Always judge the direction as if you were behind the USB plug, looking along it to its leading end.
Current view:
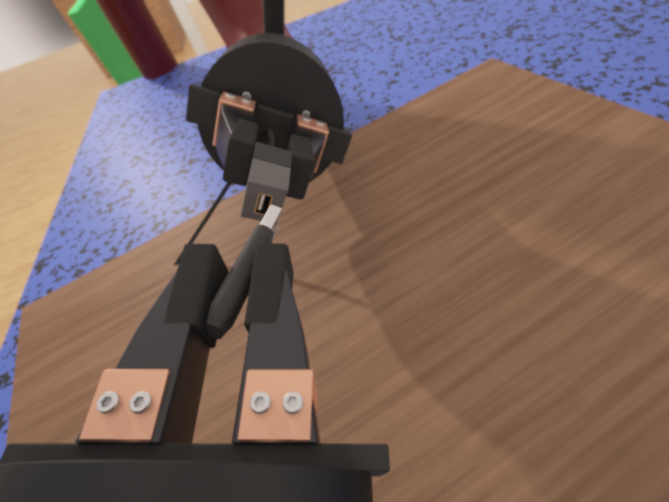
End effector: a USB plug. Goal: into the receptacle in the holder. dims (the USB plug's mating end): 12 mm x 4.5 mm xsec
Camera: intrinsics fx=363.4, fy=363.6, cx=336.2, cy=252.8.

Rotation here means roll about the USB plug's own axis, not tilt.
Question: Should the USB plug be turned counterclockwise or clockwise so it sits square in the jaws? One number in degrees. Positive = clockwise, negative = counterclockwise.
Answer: -15
